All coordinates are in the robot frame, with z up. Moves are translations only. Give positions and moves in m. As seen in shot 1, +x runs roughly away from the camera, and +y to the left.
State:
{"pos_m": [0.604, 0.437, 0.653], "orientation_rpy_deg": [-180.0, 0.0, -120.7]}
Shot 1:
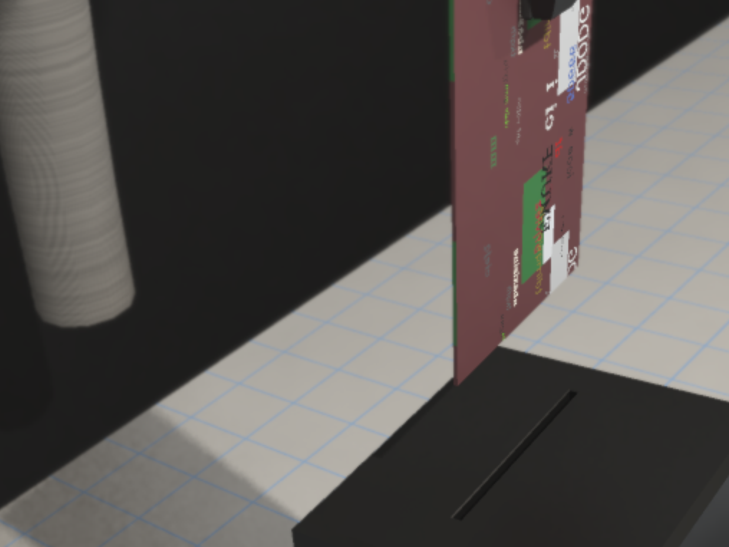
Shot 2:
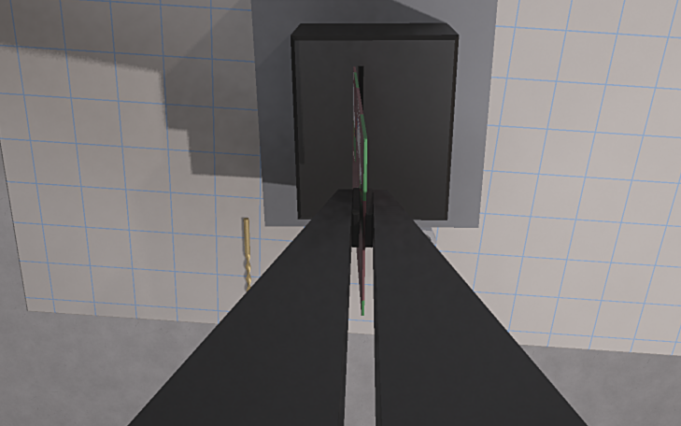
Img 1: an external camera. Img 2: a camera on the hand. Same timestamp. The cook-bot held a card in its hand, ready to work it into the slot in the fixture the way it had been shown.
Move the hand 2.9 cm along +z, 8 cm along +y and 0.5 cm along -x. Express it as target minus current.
[-0.005, 0.080, 0.029]
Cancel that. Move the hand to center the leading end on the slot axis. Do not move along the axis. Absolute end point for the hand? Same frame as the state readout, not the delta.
[0.598, 0.438, 0.653]
